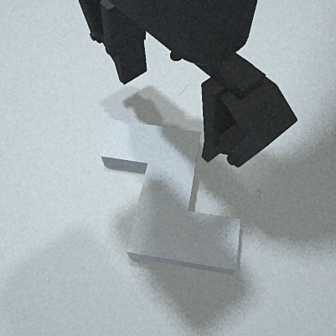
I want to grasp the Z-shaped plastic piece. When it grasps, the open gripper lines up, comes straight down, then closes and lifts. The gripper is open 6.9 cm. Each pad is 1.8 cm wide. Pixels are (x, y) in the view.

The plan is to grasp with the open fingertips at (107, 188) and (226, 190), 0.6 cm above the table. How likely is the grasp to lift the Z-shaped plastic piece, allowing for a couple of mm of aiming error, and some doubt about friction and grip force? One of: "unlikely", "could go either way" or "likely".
likely
